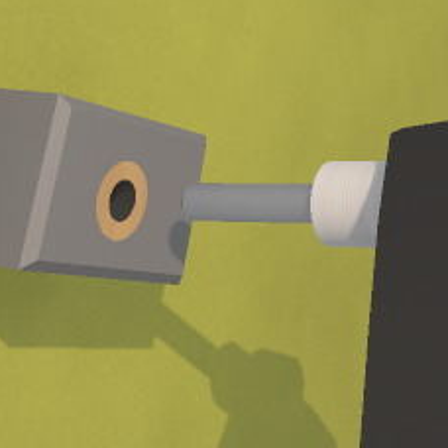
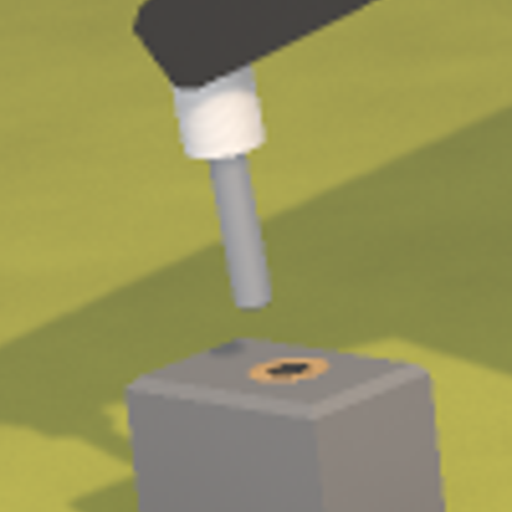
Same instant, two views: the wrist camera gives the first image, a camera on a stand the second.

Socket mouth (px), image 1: (122, 200)
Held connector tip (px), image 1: (189, 201)
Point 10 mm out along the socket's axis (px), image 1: (194, 210)
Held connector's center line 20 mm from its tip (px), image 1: (347, 203)
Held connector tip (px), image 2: (254, 305)
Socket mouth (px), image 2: (288, 369)
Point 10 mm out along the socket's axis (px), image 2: (278, 278)
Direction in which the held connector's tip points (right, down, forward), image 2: [0.14, 0.94, 0.32]
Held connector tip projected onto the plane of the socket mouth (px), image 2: (261, 369)
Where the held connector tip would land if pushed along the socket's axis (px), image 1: (140, 195)
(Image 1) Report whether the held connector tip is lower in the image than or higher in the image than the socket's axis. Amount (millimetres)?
Higher, 0.8 mm
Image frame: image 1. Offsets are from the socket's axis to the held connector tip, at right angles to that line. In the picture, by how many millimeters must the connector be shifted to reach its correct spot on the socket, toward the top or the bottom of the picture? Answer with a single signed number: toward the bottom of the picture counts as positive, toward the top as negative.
+0.8 mm
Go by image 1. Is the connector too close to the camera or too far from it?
Too far
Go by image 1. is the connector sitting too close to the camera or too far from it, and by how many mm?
too far from the camera, 3.0 mm
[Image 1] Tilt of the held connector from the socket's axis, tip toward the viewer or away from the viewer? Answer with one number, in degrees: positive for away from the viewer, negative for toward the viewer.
0
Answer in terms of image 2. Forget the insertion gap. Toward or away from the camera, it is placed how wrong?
Too far away from the camera
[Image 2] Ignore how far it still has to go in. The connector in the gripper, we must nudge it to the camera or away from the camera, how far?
To the camera, 1.5 mm.
